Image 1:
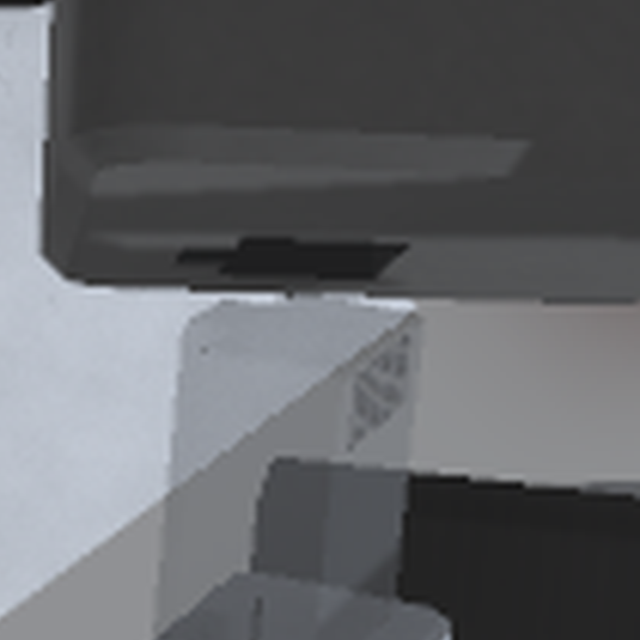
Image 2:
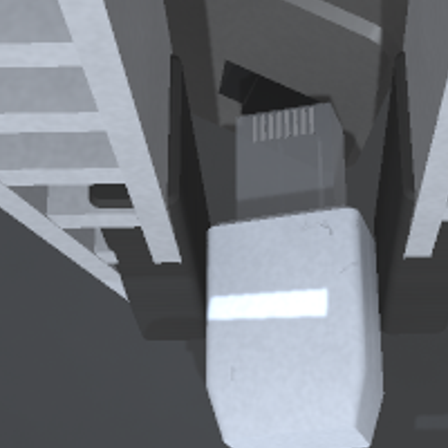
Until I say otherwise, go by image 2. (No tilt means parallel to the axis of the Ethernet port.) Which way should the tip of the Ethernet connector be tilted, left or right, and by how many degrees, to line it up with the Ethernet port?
Right, 23 degrees
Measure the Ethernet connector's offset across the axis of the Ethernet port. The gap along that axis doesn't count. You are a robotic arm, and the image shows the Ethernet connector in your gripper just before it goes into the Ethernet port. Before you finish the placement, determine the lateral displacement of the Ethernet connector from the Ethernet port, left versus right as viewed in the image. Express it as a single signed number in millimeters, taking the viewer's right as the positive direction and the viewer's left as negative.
+4 mm
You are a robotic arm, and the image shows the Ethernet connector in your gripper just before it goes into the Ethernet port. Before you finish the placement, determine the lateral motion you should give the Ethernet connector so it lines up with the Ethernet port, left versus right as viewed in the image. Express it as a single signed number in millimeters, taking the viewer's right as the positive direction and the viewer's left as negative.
-4 mm
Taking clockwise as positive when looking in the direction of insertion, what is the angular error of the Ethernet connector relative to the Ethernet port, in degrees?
-25°
